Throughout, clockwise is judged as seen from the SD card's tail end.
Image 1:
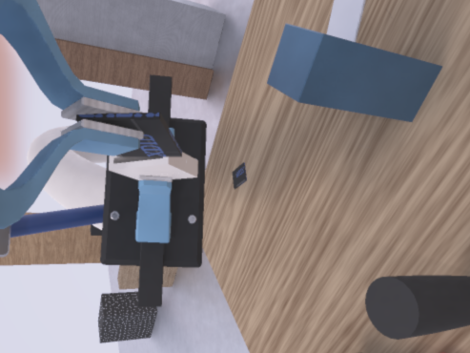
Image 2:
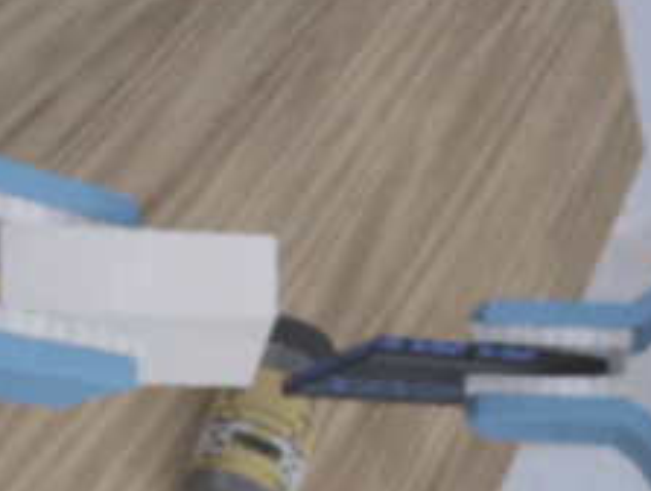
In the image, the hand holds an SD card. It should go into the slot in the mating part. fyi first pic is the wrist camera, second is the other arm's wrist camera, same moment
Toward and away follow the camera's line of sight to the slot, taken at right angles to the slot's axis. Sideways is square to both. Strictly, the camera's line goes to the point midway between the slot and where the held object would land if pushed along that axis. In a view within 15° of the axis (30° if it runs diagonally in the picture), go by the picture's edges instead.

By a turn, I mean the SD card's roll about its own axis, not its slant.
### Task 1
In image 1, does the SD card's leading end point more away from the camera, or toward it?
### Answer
Away

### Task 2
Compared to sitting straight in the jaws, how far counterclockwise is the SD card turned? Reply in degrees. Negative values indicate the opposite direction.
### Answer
-2
